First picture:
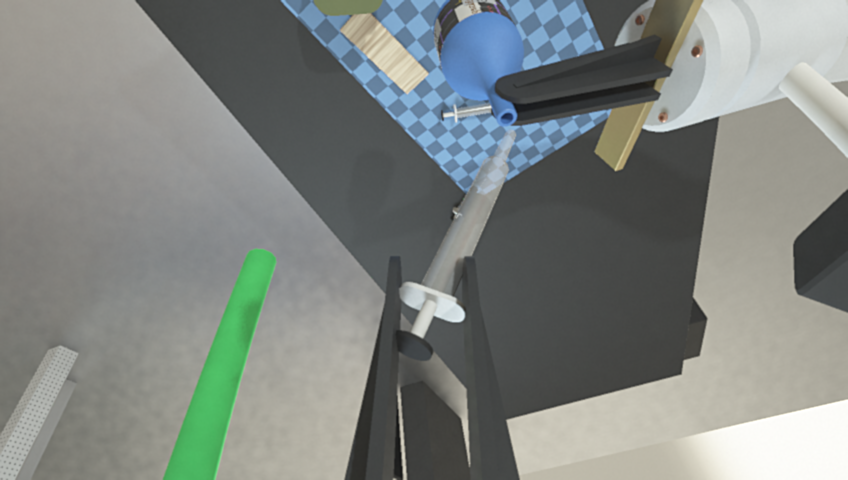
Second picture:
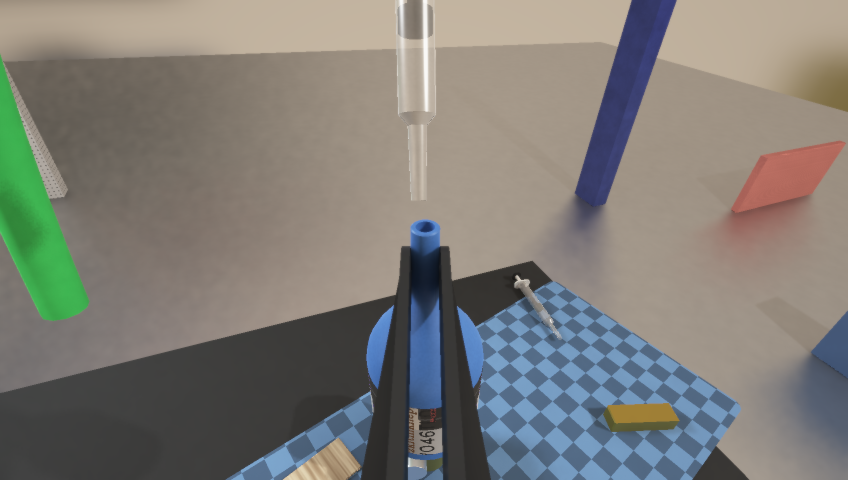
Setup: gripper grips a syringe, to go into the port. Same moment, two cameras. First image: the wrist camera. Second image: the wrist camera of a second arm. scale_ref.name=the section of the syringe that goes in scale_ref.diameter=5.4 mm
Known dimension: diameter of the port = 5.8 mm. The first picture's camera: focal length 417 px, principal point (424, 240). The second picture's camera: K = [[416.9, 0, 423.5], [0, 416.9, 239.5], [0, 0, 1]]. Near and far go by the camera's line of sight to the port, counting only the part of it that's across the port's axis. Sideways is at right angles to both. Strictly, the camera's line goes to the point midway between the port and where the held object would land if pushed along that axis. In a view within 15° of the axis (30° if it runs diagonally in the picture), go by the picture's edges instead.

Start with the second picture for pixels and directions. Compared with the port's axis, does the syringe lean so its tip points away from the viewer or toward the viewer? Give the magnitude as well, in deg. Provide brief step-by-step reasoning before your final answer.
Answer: If it were straight, the syringe would be seen about 60° from end-on
It's seen about 89° from end-on
Its tail end leans 89 - 60 = 29° away from the viewer, so its tip points toward the viewer
Final answer: 29 deg toward
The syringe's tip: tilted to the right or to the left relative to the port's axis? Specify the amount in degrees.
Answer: 1 deg right
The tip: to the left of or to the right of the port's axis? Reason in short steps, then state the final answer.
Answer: Tip at (418, 200), port at (425, 226)
Gap along the axis ≈ 8.8 mm
Pushed straight in, it lands at (419, 226)
Its miss has a component of 6.3 px to the left
Scale that way ≈ 3.41 px/mm
Offset = 6.3 / 3.41 = 1.8 mm
Final answer: Left
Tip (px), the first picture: (511, 133)
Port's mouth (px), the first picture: (506, 118)
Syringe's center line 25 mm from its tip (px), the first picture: (494, 169)
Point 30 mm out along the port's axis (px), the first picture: (525, 162)
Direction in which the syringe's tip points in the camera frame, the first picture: [0.38, -0.70, 0.60]
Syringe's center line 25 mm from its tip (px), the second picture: (417, 108)
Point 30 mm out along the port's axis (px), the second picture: (425, 127)
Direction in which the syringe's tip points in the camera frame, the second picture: [0.02, 0.99, 0.11]
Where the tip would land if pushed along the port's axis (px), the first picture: (506, 122)
